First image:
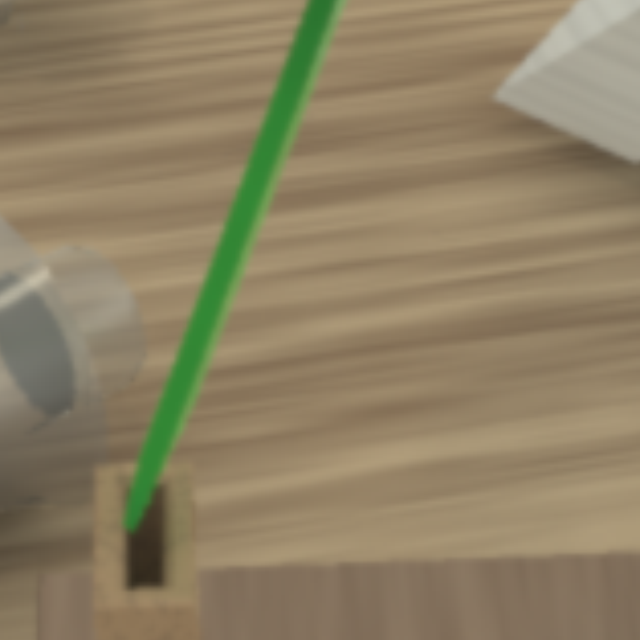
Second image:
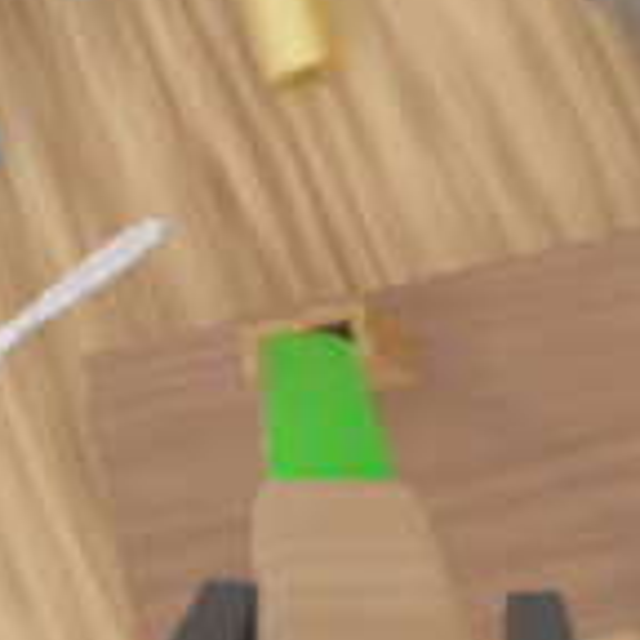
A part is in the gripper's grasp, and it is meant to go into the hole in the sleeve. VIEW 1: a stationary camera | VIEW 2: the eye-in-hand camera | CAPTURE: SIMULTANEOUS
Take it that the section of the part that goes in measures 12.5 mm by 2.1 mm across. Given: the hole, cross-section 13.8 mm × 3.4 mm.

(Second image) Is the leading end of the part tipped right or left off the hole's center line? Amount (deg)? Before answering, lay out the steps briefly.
Leading end at [301, 336]
50 mm back along its center line: [321, 439]
If it were straight, that would be at [214, 295]
The difference has a component of 100.6 px right
At about 8.78 px/mm, that's 100.6 / 8.78 = 11.5 mm
Its back end leans asin(11.5 / 50) = 13° that way, so its leading end points left
=> Left, 13°
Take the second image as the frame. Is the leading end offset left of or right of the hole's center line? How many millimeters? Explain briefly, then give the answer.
Leading end at [301, 336], hole at [305, 340]
Gap along the axis ≈ 2.2 mm
Pushed straight in, it lands at [304, 337]
Its miss has a component of 0.7 px left
Scale that way ≈ 6.75 px/mm
Offset = 0.7 / 6.75 = 0.1 mm
=> Left, 0.1 mm
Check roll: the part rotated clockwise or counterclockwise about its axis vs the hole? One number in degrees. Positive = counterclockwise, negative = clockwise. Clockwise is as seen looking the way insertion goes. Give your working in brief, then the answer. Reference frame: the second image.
Across its leading end, its midline runs from [275, 335] to [328, 336]
Matched to the hole, that would run from [275, 342] to [327, 330]
So it's rolled about 14° clockwise
=> -14
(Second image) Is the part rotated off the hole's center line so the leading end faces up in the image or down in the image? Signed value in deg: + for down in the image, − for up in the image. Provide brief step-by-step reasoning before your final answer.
Leading end at [301, 336]
50 mm back along its center line: [321, 439]
If it were straight, that would be at [214, 295]
The difference has a component of 142.2 px down in the image
At about 8.99 px/mm, that's 142.2 / 8.99 = 15.8 mm
Its back end leans asin(15.8 / 50) = 18° that way, so its leading end points up in the image
=> -18
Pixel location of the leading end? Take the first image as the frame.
[137, 509]
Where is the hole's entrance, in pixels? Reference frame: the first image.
[144, 530]
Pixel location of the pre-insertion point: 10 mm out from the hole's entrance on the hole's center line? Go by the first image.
[138, 433]
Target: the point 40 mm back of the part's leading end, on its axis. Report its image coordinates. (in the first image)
[300, 73]
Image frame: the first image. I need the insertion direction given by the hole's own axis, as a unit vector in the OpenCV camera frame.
[0.02, 0.76, 0.65]
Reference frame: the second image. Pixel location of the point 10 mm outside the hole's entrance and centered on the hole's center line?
[291, 334]
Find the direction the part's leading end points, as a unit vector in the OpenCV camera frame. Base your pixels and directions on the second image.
[-0.15, -0.19, 0.97]
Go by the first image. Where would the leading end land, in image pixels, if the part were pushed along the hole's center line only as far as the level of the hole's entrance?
[138, 530]
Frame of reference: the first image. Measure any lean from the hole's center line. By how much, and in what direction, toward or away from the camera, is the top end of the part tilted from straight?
9° away from the camera
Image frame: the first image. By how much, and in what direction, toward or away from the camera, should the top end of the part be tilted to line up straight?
9° toward the camera
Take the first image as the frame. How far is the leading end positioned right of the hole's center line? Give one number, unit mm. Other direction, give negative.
-0.5
